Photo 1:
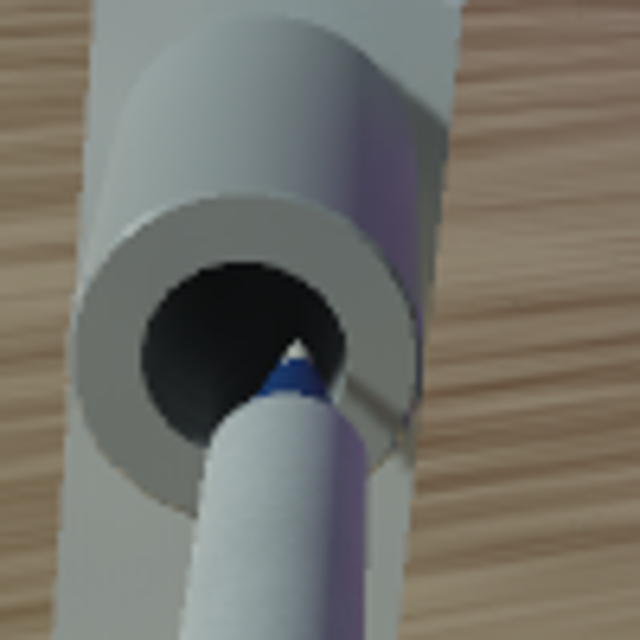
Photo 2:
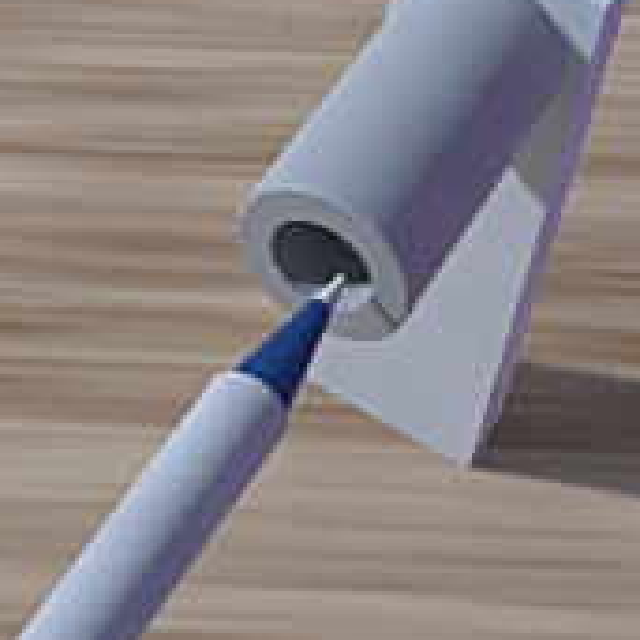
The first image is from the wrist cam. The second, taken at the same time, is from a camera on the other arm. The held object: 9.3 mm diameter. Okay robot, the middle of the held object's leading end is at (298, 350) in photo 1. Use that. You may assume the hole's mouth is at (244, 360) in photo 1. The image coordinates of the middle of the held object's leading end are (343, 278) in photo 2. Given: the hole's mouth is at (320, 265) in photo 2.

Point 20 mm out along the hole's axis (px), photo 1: (233, 471)
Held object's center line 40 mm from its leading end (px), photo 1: (276, 595)
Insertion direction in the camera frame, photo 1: [-0.02, -0.38, 0.93]
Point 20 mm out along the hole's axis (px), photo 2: (235, 381)
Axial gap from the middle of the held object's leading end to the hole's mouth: 1 mm
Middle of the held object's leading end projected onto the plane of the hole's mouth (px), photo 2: (347, 271)
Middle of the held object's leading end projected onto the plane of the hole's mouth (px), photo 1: (298, 344)
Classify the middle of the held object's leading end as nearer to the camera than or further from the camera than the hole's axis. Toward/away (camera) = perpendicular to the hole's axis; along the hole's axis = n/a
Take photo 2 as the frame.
Nearer
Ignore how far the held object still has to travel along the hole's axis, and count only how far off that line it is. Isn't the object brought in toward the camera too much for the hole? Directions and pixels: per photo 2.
Yes
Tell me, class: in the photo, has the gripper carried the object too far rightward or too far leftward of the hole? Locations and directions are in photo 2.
It has carried it too far rightward.
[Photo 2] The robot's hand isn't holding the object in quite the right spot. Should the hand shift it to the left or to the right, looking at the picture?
It should shift it to the left.
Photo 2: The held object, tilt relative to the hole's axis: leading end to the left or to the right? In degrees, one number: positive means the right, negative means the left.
0
